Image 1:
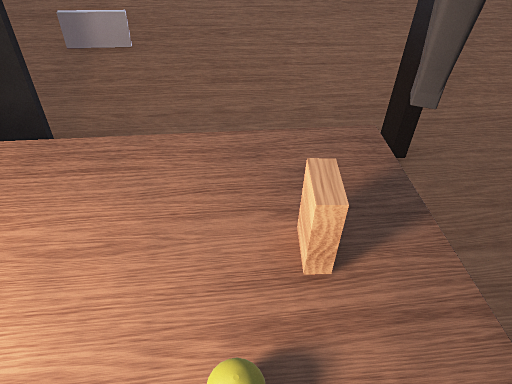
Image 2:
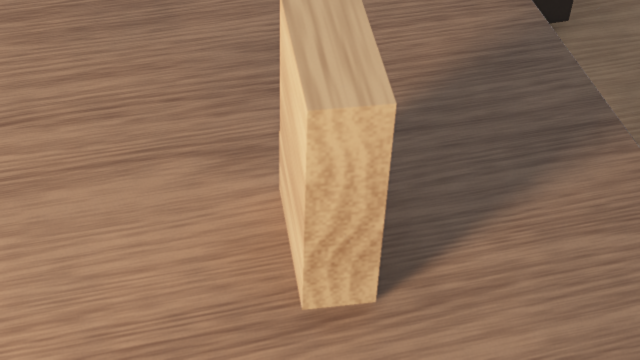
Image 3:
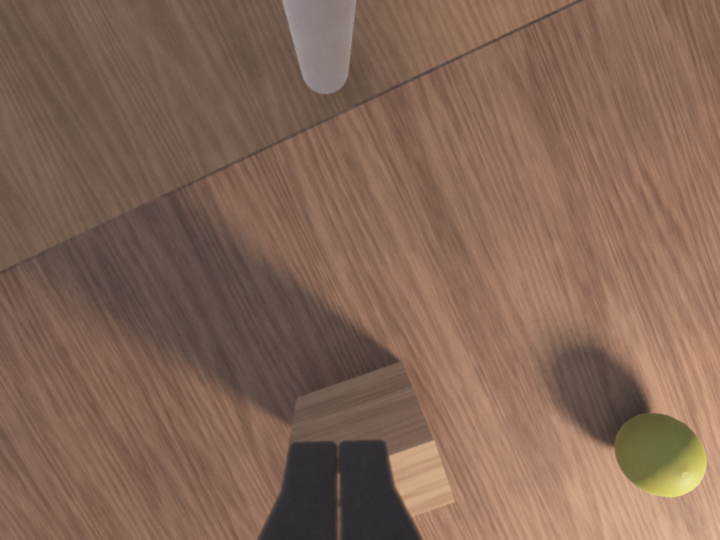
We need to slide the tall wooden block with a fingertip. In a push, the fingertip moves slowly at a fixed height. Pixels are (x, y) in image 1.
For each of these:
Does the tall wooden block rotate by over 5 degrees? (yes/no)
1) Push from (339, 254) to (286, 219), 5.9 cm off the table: yes
